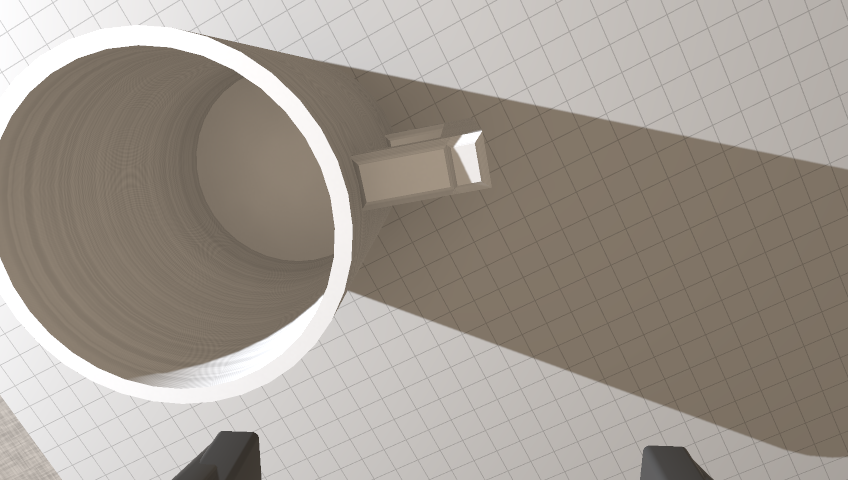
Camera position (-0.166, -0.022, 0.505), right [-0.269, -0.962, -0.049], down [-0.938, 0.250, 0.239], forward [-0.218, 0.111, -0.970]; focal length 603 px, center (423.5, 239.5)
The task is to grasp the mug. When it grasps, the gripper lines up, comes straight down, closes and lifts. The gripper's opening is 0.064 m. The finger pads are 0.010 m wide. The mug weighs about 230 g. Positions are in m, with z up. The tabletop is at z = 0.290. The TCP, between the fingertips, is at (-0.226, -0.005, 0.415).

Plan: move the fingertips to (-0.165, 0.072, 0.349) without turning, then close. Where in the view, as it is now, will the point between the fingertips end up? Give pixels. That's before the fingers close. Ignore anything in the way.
(115, 186)

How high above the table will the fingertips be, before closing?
0.059 m

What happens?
It's held firmly, and lifts cleanly.

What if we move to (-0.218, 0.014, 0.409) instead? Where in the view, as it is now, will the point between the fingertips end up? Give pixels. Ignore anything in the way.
(338, 434)

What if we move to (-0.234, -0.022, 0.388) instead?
(538, 407)

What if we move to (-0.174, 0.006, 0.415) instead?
(293, 196)

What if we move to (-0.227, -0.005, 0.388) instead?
(450, 399)

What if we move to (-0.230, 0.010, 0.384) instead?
(392, 416)

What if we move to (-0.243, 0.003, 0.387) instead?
(438, 468)

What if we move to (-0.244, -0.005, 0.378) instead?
(469, 441)
